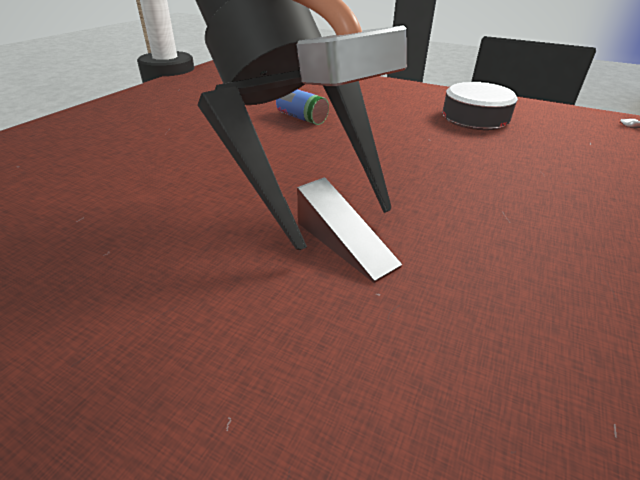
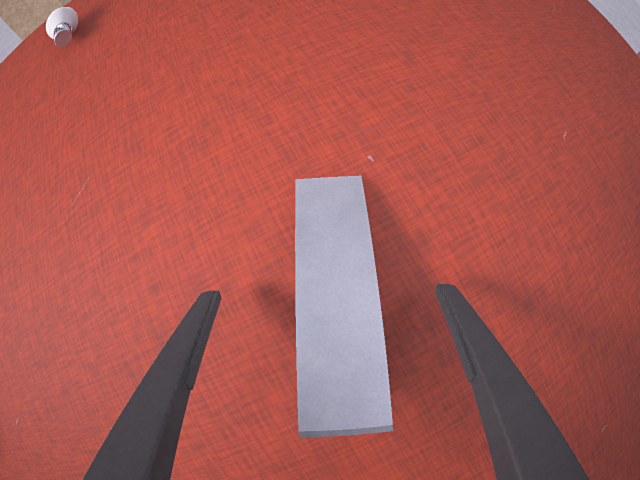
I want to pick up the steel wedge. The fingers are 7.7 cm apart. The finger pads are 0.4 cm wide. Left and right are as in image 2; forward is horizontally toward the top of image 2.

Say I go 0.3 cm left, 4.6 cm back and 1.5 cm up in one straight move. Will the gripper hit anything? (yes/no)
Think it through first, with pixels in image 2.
Path of the gripper's tip: [328, 293] to [318, 437]
Height above the table: 1.2 cm to 2.6 cm
Nothing is in the way.
Answer: no
